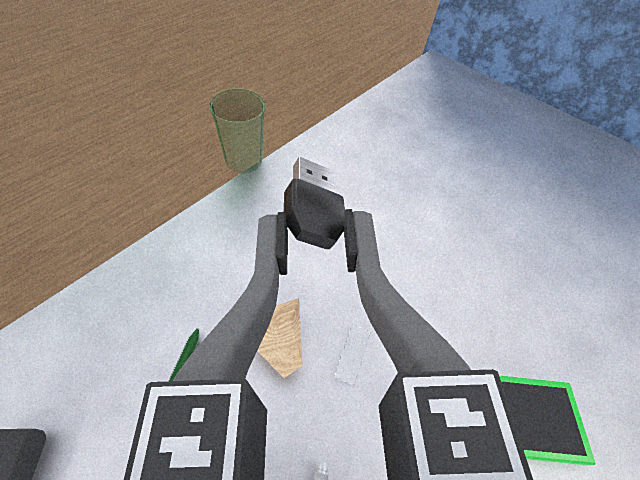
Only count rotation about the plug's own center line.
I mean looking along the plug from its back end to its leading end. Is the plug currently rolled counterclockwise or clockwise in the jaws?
Clockwise

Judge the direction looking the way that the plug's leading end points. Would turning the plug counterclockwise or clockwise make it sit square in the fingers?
Counterclockwise

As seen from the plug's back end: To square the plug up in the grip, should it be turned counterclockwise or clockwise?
Counterclockwise
